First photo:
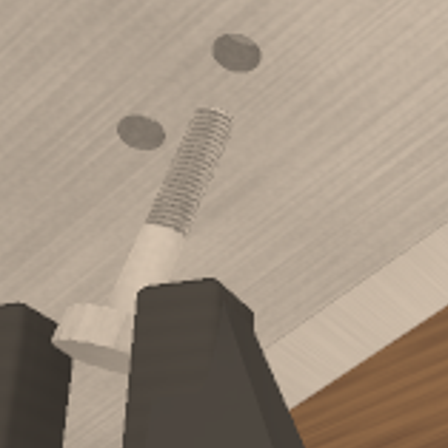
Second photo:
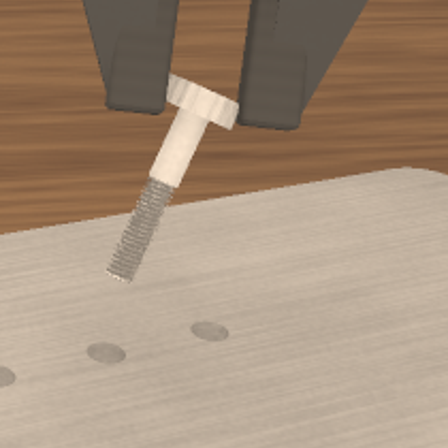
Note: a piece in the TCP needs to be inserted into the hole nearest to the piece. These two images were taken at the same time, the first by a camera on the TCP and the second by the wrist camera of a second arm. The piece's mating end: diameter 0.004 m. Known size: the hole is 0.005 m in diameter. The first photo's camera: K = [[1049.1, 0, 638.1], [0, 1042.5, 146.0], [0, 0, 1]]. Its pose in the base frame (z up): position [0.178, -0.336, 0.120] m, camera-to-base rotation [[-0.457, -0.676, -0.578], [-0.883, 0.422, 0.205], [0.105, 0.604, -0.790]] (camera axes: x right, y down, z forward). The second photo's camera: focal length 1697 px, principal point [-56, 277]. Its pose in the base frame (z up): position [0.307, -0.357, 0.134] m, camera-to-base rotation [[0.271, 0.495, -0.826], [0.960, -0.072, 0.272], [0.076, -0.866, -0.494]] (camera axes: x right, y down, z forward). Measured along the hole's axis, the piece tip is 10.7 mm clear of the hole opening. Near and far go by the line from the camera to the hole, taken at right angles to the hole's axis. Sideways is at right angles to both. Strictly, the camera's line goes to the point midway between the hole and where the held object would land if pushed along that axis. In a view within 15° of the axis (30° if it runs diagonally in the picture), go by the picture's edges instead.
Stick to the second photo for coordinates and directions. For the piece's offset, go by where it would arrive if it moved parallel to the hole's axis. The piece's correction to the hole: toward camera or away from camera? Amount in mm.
Toward camera, 1 mm.
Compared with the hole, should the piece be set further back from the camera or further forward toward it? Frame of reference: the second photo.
Further forward
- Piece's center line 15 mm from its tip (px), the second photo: [169, 167]
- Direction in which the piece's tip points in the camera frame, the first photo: [0.17, -0.86, 0.49]
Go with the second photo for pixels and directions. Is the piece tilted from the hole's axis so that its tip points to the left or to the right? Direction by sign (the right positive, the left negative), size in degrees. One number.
-17
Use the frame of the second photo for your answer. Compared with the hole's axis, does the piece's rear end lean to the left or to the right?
Right
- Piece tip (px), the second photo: [118, 277]
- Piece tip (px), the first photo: [215, 116]
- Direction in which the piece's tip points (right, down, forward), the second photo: [-0.41, 0.90, 0.14]
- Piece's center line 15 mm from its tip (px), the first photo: [155, 252]
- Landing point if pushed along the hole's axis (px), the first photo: [237, 58]
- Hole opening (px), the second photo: [106, 352]
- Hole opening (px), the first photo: [236, 53]
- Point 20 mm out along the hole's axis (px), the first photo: [193, 168]
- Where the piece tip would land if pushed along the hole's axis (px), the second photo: [107, 350]
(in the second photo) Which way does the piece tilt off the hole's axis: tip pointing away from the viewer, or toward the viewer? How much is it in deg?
23° toward
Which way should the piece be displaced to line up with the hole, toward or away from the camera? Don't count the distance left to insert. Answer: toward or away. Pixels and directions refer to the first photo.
toward
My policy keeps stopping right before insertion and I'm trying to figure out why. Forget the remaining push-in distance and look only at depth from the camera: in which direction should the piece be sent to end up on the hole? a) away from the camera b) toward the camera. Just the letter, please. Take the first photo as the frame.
b
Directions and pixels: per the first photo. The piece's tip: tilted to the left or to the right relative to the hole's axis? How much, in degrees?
3° right
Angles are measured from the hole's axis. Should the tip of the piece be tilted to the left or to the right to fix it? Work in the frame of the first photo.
The tip should be tilted to the left.
